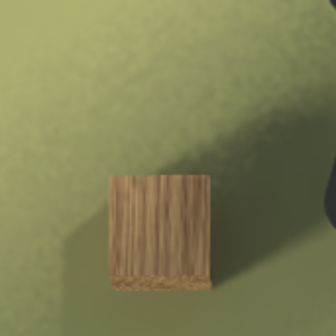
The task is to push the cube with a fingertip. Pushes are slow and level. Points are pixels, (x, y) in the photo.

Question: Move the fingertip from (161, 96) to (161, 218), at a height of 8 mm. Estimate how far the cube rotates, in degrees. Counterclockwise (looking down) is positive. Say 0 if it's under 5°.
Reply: 0
